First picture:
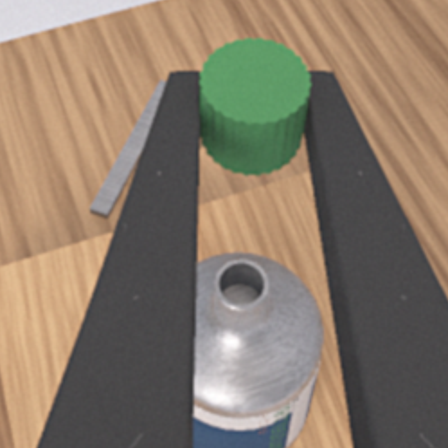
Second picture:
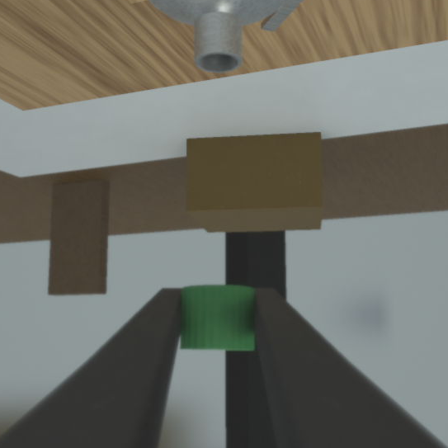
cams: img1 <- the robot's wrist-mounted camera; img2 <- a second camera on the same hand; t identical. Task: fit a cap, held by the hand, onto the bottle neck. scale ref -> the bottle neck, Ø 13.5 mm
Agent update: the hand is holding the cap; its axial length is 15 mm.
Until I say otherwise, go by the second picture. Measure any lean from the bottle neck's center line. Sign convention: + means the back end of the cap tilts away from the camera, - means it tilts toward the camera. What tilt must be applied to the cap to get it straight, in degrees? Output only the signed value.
+2
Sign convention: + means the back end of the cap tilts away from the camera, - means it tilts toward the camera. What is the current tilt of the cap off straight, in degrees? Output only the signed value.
-2
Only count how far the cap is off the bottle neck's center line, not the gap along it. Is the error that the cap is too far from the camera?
No
